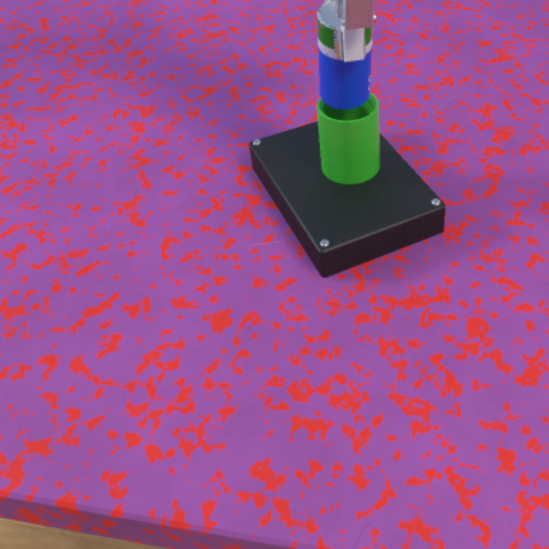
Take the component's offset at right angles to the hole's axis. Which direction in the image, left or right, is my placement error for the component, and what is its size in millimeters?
Left, 2 mm
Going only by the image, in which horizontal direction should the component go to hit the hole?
Rightward
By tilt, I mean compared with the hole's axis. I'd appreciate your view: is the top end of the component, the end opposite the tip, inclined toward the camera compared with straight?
Yes
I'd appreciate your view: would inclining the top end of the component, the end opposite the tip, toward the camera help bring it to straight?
No
